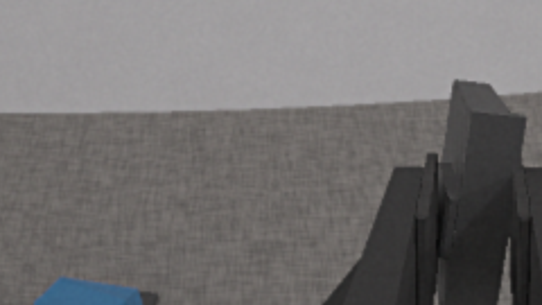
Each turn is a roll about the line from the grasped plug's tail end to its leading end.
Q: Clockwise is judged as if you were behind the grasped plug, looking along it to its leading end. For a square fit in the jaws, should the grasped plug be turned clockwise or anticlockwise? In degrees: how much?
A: 8 deg anticlockwise
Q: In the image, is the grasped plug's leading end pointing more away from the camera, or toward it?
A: Away
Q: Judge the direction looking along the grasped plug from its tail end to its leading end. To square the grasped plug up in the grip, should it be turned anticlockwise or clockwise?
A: Anticlockwise
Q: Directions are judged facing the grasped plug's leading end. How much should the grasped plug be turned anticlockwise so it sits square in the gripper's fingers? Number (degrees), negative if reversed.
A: -8
